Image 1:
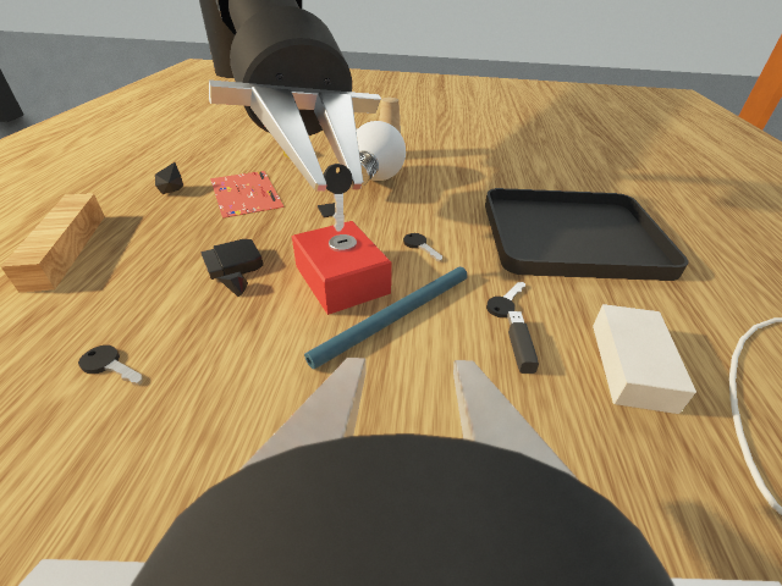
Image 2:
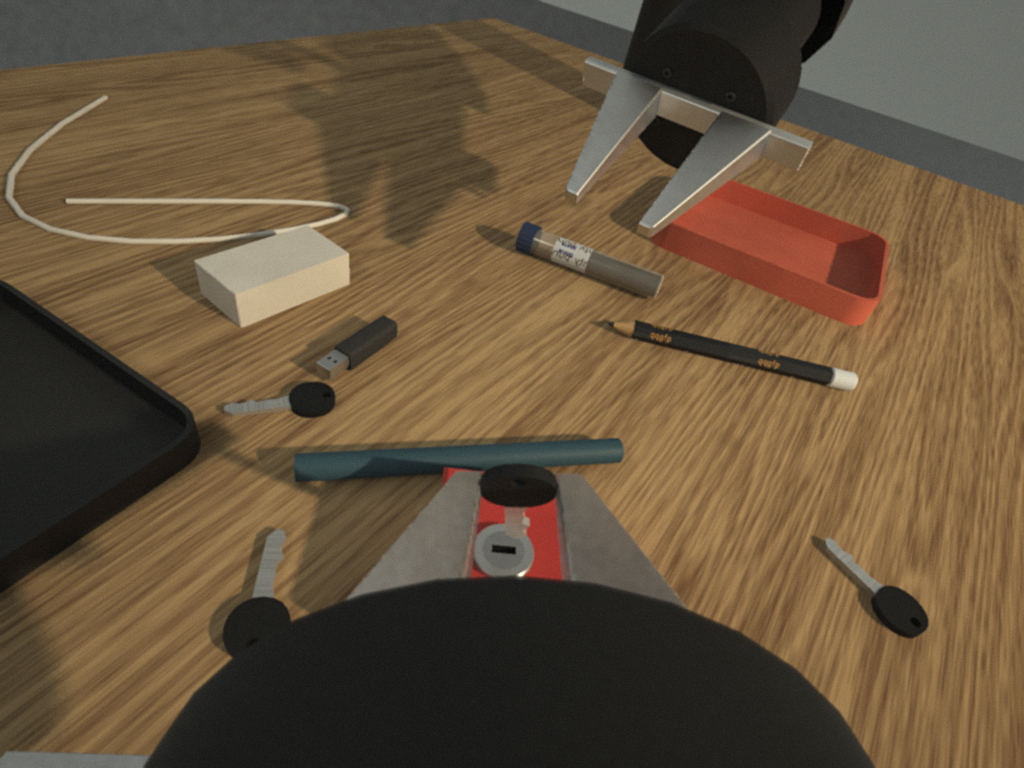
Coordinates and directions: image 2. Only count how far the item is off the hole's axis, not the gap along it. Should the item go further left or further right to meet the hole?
left
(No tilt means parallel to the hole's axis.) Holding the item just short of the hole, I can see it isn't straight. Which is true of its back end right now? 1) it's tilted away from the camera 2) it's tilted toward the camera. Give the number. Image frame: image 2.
2
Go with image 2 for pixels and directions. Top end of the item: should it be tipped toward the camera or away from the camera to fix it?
away
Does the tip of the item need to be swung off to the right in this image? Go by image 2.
No.
